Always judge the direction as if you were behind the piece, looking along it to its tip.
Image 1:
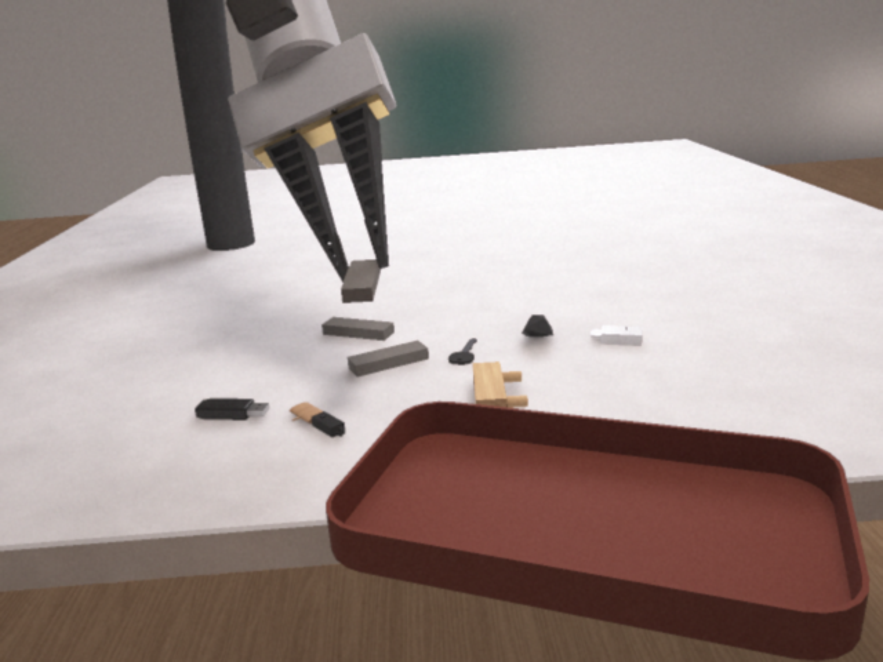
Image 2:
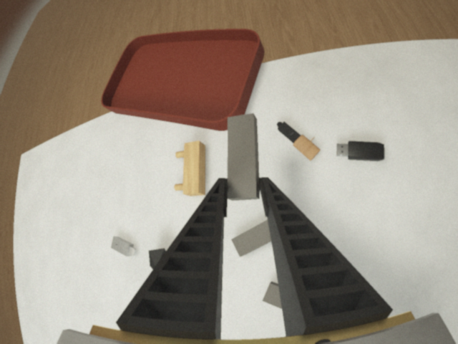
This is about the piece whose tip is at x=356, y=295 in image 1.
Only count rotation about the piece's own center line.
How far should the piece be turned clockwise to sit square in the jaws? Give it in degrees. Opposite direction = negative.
19.7
